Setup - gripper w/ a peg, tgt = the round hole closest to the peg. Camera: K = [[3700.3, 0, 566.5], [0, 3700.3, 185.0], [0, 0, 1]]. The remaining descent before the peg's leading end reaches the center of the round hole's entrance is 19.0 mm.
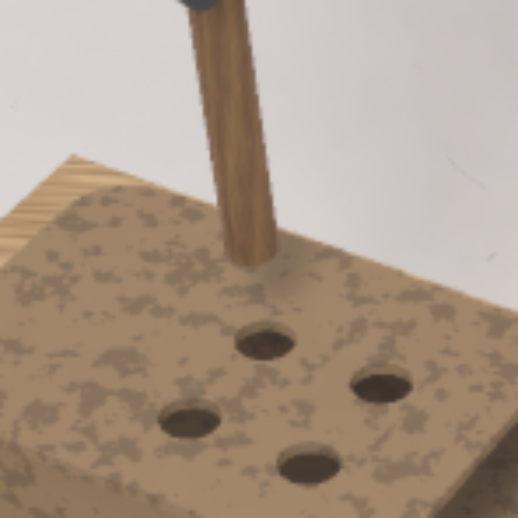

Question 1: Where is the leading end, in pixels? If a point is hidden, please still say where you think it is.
x=252, y=251
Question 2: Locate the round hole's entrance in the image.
x=265, y=340
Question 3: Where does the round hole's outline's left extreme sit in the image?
x=233, y=342
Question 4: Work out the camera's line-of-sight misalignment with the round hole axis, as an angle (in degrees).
51
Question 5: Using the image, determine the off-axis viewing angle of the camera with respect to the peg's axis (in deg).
43
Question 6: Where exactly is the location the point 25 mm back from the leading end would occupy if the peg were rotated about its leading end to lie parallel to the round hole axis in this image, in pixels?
x=246, y=135
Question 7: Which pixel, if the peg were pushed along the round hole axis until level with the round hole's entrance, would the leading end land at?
x=257, y=335
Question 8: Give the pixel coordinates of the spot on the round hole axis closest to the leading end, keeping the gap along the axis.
x=260, y=255
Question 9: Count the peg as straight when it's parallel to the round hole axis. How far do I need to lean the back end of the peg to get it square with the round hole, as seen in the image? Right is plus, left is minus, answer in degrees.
4°
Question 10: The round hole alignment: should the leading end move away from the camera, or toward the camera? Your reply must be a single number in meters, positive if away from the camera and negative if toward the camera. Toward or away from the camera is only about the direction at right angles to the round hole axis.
-0.001
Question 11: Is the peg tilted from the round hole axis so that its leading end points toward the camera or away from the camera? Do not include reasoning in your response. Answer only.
away
